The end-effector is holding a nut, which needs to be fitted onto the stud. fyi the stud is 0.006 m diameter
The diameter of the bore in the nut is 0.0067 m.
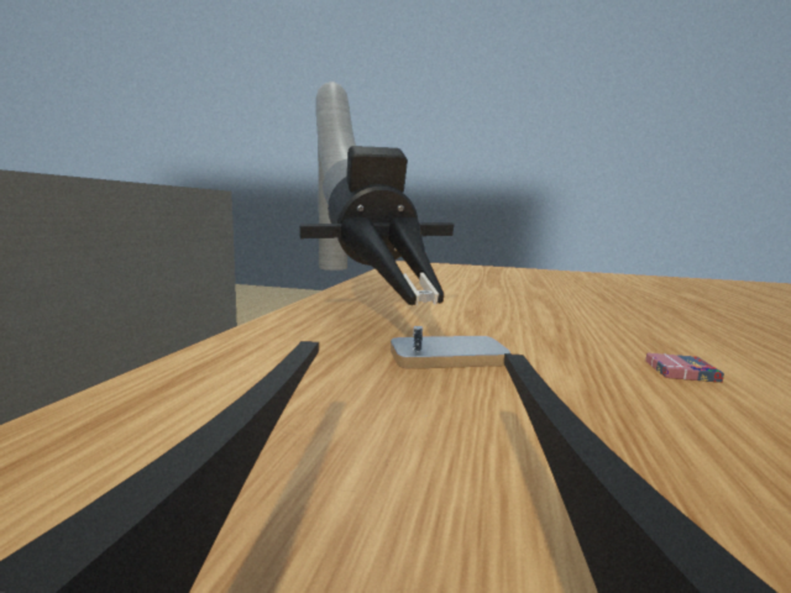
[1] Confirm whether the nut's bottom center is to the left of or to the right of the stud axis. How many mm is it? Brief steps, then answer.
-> Bottom at (424, 300), stud at (418, 327)
Gap along the axis ≈ 16.2 mm
Pushed straight on, it lands at (422, 325)
Its miss has a component of 4.5 px right
Scale that way ≈ 1.61 px/mm
Offset = 4.5 / 1.61 = 2.8 mm
Final answer: Right, 2.8 mm
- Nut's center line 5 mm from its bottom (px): (424, 292)
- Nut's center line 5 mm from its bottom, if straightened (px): (424, 292)
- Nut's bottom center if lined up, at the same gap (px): (419, 301)
